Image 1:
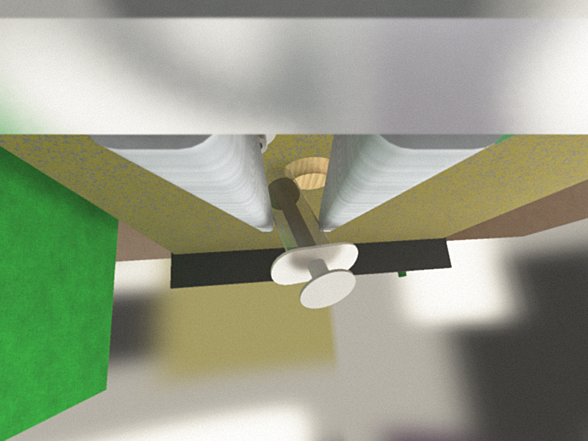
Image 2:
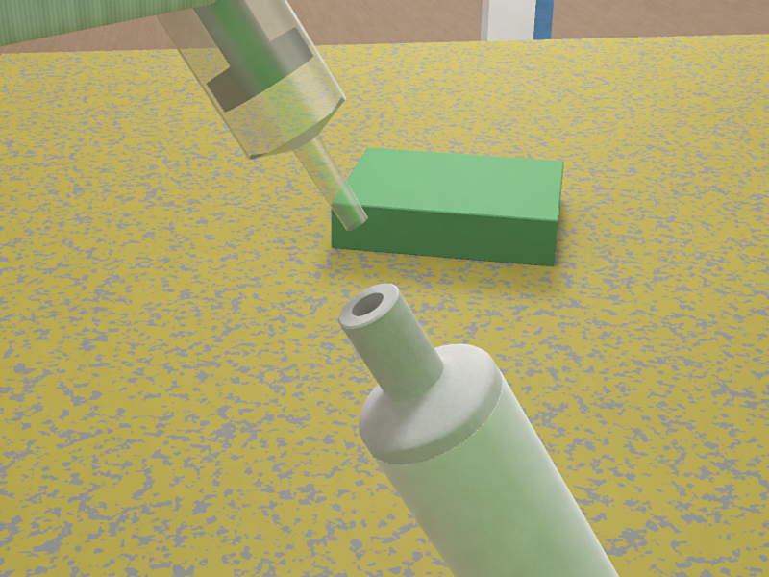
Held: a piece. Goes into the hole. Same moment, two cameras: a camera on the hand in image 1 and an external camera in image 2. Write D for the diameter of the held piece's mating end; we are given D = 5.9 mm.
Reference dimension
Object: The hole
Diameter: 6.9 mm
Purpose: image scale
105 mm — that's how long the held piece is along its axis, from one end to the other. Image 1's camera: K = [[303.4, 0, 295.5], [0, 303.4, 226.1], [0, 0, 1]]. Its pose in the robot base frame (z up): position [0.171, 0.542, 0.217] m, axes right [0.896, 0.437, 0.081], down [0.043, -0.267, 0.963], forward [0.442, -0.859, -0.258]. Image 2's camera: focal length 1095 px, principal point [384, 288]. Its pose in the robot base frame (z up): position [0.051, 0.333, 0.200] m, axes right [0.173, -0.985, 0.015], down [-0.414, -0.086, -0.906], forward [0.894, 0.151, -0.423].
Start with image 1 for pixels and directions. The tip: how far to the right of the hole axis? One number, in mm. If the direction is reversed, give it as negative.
6
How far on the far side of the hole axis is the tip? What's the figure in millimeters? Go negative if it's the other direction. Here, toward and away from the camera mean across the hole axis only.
6
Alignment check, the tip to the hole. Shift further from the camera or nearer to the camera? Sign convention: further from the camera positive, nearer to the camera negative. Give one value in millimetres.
-6
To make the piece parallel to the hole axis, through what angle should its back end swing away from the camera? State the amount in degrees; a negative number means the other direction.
1.1
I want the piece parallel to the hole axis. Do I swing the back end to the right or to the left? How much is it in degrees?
left, 11.1°
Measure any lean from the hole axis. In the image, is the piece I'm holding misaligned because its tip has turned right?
No
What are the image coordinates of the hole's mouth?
[257, 146]
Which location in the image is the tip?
[268, 163]
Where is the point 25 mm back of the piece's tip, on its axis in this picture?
[278, 185]
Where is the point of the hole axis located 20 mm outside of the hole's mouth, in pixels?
[258, 162]
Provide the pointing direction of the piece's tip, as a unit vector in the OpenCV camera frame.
[-0.31, -0.67, 0.68]
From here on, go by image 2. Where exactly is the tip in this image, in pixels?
[357, 224]
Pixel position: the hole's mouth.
[367, 304]
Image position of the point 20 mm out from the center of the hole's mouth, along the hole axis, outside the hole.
[315, 221]
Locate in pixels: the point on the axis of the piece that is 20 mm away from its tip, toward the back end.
[301, 135]
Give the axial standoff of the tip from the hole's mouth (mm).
13 mm
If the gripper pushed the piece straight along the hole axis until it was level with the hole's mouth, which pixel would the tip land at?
[388, 274]
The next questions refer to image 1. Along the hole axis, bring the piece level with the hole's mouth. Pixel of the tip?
[267, 153]
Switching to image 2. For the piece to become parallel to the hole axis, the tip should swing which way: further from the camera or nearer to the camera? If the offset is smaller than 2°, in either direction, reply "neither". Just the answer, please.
further
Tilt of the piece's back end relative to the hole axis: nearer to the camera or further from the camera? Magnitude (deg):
further, 11.2°
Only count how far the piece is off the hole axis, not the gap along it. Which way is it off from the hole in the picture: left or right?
Right
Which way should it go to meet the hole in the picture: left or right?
Left
